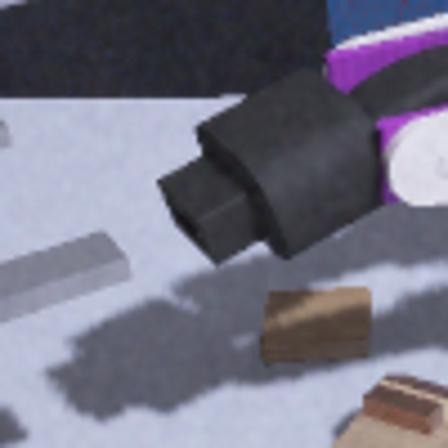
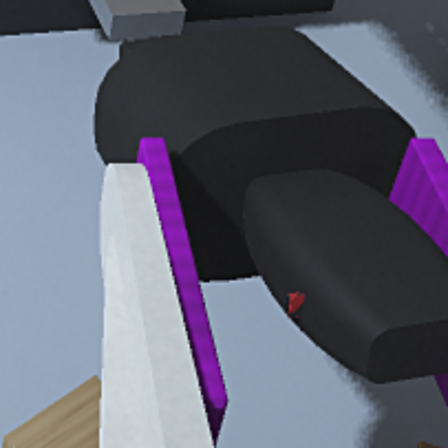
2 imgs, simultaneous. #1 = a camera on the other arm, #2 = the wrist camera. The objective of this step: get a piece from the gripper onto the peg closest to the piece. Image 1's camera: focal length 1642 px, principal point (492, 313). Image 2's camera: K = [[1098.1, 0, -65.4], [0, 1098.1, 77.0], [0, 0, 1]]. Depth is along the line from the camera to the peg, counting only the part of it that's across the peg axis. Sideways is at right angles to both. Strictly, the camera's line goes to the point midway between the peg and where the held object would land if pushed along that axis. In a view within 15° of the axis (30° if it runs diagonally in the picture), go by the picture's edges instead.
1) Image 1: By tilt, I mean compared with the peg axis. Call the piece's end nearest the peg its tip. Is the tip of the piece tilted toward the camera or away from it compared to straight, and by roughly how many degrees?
Away from the camera, 6°
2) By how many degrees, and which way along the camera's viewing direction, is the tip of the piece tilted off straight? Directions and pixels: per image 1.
6° away from the camera
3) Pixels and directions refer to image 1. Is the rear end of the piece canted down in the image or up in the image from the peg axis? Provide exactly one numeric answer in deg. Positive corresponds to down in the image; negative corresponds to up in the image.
-11
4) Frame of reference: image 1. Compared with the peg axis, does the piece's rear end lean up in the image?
Yes
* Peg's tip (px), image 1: (117, 254)
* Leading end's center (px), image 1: (185, 223)
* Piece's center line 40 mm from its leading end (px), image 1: (399, 104)
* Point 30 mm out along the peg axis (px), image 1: (293, 195)
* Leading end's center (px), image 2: (177, 68)
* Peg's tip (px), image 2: (147, 25)
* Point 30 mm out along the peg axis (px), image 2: (233, 179)
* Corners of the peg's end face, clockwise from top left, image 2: (113, 15), (186, 10), (180, 34), (109, 39)
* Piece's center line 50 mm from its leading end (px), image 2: (397, 321)
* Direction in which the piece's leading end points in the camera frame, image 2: [-0.18, -0.44, 0.88]
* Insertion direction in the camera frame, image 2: [-0.18, -0.62, 0.77]
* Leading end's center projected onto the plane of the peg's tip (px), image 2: (147, 16)
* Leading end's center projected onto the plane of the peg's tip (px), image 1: (116, 246)
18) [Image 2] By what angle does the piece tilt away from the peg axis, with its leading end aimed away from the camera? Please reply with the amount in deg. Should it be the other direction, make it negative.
11
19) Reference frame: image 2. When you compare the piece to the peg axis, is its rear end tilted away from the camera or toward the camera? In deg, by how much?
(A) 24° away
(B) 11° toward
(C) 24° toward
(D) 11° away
B
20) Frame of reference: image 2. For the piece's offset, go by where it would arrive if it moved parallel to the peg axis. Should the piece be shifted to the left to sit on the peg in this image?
Yes
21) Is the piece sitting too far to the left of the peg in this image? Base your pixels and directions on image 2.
No
